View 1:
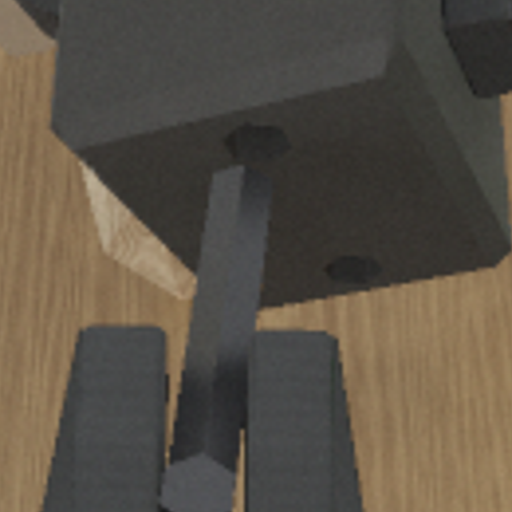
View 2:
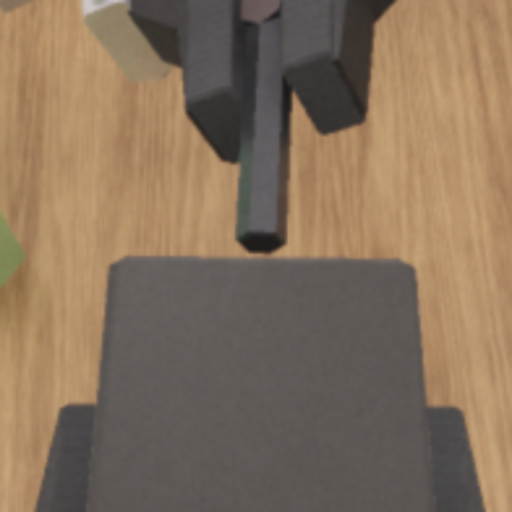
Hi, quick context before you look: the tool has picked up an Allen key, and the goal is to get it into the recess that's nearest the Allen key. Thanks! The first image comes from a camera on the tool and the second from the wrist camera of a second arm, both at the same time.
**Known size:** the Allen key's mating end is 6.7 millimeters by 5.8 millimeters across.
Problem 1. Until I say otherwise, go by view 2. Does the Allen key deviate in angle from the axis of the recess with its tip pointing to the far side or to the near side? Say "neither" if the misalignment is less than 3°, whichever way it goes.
Far side

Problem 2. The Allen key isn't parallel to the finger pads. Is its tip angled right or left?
Left
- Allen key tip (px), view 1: x=243, y=183
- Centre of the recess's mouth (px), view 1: x=257, y=143

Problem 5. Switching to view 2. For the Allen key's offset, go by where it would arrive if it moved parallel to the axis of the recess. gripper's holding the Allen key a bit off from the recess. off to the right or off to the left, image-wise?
to the right

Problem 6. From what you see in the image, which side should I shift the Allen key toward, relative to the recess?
The left

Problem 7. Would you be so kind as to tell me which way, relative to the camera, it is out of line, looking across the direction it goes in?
Toward the camera

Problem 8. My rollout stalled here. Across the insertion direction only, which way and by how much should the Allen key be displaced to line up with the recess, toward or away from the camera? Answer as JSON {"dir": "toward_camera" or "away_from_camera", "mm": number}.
{"dir": "away_from_camera", "mm": 1.3}
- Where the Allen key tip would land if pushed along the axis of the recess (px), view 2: x=260, y=278
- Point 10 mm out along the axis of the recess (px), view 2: x=254, y=220
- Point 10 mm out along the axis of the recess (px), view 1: x=256, y=232
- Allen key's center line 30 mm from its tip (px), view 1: x=204, y=457
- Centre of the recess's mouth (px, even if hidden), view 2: x=253, y=284

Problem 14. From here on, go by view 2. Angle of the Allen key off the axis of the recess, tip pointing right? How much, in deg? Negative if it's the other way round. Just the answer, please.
-2
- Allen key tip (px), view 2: x=260, y=245
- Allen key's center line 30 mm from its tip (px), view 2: x=270, y=47
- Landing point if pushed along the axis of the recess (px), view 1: x=244, y=139
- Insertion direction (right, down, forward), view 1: [0.00, -0.90, 0.43]
